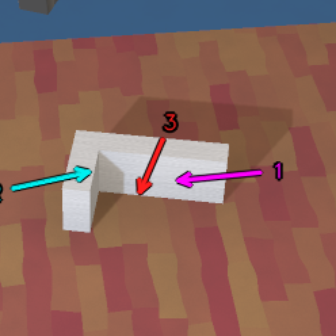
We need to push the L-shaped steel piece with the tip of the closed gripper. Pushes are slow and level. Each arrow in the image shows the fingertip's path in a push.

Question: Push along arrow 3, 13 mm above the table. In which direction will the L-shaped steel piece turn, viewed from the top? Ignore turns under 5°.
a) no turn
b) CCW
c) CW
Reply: c
